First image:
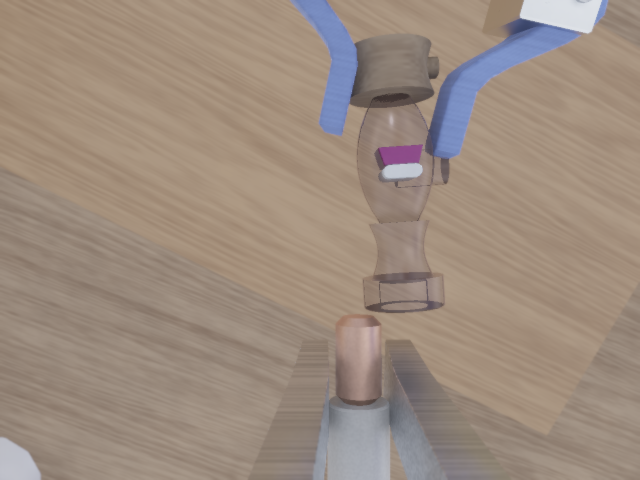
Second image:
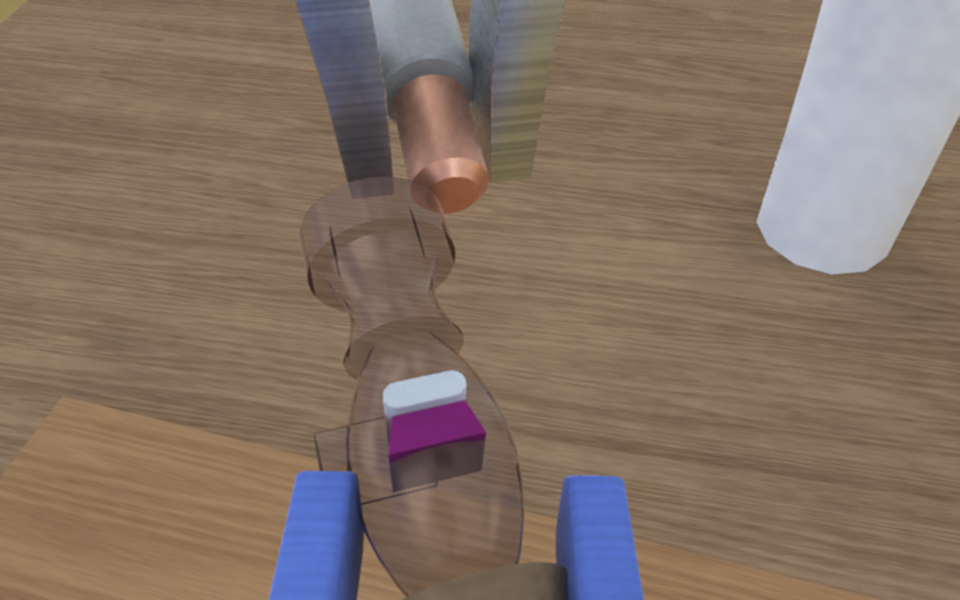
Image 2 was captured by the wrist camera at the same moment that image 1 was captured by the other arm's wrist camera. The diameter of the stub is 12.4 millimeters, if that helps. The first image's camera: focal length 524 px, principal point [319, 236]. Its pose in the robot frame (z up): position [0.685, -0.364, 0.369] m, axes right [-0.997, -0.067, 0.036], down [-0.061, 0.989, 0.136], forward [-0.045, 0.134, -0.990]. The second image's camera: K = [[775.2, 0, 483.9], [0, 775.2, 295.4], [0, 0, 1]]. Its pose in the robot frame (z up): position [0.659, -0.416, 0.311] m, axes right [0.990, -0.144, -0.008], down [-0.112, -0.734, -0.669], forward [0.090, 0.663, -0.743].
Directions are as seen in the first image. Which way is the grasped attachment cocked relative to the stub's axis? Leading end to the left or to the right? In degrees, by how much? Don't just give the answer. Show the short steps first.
Leading end at [404, 306]
50 mm back along its center line: [392, 122]
If it were straight, that would be at [403, 123]
The difference has a component of 11.6 px to the left
At about 3.7 px/mm, that's 11.6 / 3.7 = 3.1 mm
Its tail end leans asin(3.1 / 50) = 4° that way, so its leading end points to the right
Answer: Right, 4 deg
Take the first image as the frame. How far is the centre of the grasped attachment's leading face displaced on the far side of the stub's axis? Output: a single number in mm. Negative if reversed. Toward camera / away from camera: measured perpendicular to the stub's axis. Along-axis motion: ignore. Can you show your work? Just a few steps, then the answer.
The first image: leading end at [404, 306], stub at [358, 316]
The second image: leading end at [372, 227], stub at [452, 195]
Let g be the gap along the axis, d the offset away from the first image's camera, and s the offset to the right in the first image
s ≈ 12.4 mm
In the first image it looks 2.9 mm out along the axis: 0.99 g + 0.13 d - 0.01 s = 2.9
In the second image it looks 1.8 mm out along the axis: 0.76 g + 0.62 d - 0.19 s = 1.8
Solving: g = 2.6 mm, d = 3.5 mm
Answer: +3.5
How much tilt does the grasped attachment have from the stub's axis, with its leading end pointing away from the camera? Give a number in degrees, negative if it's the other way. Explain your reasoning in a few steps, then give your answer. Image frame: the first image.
If it were straight, the grasped attachment would be seen about 83° from end-on
It's seen about 81° from end-on
Its tail end leans 83 - 81 = 2° nearer to the camera, so its leading end points further from the camera
Answer: +2
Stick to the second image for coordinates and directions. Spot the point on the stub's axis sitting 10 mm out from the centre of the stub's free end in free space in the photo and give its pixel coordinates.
[464, 246]
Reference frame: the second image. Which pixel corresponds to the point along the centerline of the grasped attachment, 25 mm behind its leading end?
[407, 365]
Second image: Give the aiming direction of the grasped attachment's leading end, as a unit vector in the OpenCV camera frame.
[-0.27, -0.79, 0.55]
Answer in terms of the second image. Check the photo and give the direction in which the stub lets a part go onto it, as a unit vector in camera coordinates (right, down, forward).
[-0.20, -0.82, 0.54]
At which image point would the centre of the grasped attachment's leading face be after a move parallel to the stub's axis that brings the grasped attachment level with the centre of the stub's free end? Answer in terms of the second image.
[370, 215]
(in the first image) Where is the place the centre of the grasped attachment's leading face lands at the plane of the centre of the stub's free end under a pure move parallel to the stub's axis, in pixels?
[404, 315]
